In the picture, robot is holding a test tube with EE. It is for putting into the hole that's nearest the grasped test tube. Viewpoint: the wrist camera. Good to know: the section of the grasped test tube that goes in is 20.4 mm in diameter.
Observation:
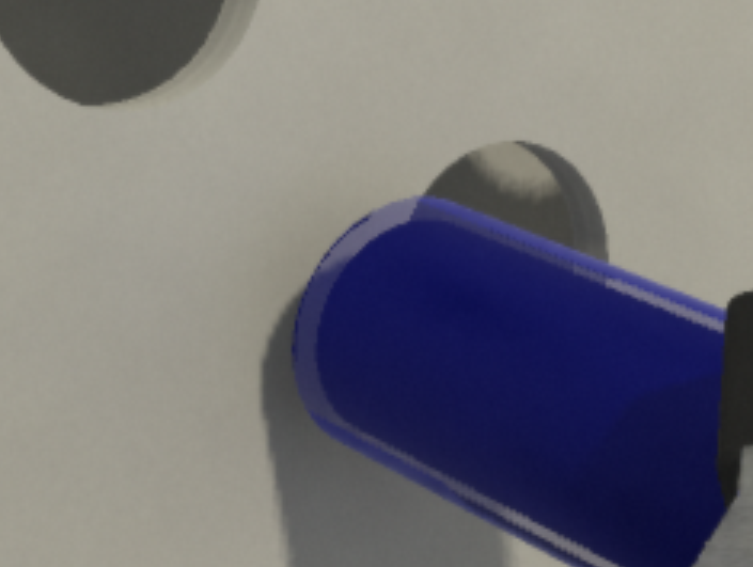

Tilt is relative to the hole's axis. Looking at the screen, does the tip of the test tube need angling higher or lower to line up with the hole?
Lower
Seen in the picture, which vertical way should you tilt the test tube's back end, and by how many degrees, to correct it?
Up, 6°
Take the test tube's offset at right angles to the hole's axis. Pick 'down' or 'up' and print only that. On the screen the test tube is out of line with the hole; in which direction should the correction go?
up
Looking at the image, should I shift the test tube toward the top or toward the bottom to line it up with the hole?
Shift it toward the top of the image.
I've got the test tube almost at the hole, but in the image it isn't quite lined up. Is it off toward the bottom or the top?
bottom
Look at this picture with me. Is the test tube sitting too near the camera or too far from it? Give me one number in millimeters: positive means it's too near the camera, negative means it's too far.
+12.6 mm
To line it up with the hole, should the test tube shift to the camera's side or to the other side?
the other side
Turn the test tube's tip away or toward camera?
away
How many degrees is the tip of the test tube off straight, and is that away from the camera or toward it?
4°, toward the camera
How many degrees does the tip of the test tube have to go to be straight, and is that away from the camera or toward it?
4°, away from the camera
